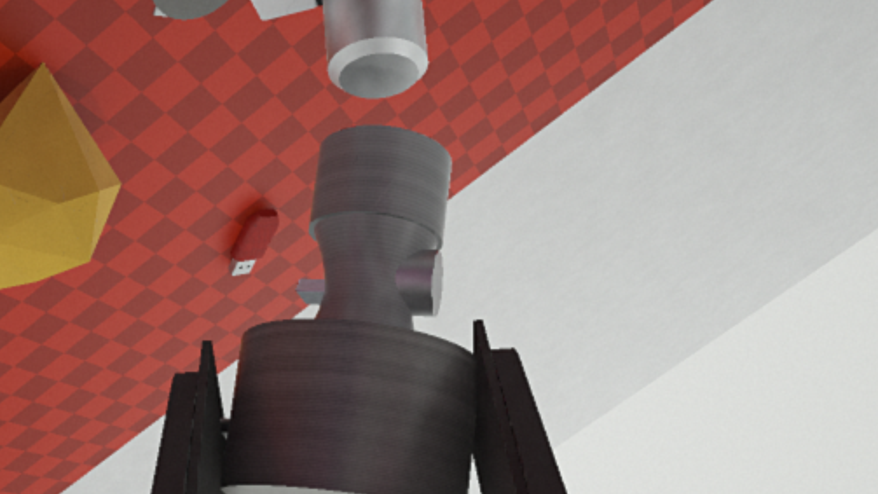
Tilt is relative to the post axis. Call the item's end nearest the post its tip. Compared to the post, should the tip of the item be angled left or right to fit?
Left.
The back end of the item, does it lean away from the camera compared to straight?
Yes
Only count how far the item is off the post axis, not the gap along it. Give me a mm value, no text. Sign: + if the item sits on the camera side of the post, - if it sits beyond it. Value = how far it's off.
-8.8
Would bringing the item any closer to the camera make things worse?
No
